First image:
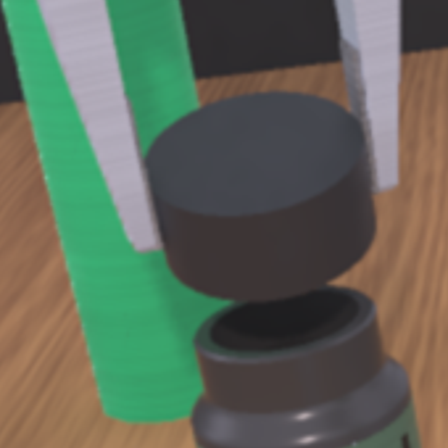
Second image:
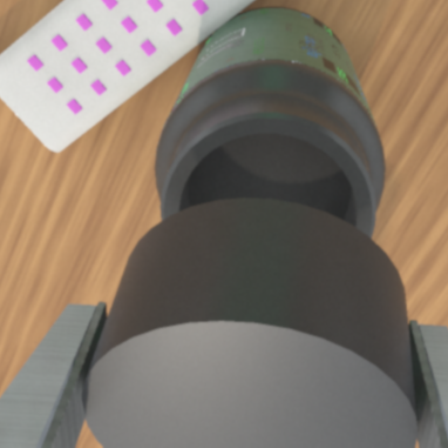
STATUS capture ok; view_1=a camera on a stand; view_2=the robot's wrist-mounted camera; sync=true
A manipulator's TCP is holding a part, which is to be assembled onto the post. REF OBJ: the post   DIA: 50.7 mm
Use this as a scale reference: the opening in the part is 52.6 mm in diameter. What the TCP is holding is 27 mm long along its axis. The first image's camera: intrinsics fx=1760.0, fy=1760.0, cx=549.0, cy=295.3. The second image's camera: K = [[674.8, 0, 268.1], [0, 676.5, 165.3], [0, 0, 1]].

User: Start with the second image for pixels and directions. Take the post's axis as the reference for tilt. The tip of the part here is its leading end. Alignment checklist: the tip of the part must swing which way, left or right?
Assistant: left

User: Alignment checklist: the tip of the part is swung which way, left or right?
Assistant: right

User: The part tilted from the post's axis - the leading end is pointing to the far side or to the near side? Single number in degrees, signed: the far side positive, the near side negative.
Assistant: -16

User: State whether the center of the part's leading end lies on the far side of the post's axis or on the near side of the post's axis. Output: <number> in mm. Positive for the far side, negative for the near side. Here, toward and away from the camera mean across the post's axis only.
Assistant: 6.0

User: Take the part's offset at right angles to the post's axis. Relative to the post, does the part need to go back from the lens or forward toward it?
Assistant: Forward toward the lens, 6.0 mm.

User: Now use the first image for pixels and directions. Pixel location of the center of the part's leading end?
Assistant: (271, 235)

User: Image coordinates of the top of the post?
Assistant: (284, 319)

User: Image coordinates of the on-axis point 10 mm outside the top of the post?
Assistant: (277, 286)

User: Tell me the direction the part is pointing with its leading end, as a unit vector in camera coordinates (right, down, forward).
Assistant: [0.07, 0.78, 0.62]

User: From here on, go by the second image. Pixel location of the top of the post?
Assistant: (267, 217)

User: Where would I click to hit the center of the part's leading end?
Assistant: (263, 304)

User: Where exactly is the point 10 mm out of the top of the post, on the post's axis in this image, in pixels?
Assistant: (266, 237)

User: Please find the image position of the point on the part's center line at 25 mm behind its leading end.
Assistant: (248, 417)

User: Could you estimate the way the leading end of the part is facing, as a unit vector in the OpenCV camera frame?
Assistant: [0.09, -0.62, 0.78]

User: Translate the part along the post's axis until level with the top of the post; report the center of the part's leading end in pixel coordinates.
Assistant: (266, 240)

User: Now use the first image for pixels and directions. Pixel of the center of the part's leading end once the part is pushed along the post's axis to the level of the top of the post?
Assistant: (289, 326)
